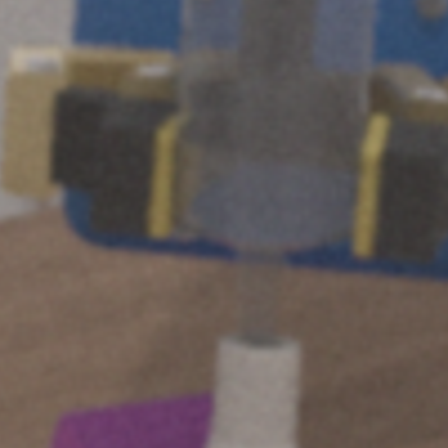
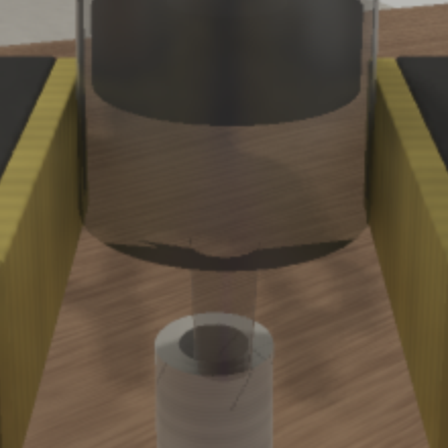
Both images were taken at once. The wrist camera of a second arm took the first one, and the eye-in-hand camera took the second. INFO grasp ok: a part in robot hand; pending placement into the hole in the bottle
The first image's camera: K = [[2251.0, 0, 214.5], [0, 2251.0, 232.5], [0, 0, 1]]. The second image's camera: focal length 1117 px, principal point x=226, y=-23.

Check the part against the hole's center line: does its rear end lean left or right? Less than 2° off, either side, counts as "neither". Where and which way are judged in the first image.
neither
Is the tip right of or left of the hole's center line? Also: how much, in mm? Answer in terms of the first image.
Left, 0.5 mm
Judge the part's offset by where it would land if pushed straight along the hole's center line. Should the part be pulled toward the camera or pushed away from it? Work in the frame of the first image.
pulled
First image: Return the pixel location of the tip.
x=257, y=334
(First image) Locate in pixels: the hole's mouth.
x=260, y=343
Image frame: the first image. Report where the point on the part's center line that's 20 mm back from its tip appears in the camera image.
x=268, y=170
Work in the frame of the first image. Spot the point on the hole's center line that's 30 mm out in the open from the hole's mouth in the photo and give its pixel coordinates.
x=280, y=92
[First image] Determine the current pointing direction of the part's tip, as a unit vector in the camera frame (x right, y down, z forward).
[-0.06, 0.97, 0.21]
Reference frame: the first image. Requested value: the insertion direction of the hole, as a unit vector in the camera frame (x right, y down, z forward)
[-0.07, 0.98, 0.21]
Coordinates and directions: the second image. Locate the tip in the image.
x=223, y=366
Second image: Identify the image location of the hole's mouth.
x=214, y=342
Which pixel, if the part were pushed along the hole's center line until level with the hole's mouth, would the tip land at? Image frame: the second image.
x=223, y=368
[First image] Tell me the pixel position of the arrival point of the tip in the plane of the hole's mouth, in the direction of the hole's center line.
x=256, y=335
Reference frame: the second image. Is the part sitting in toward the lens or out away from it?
in
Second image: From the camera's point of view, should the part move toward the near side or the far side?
Toward the far side.
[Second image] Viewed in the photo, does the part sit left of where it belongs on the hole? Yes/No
No
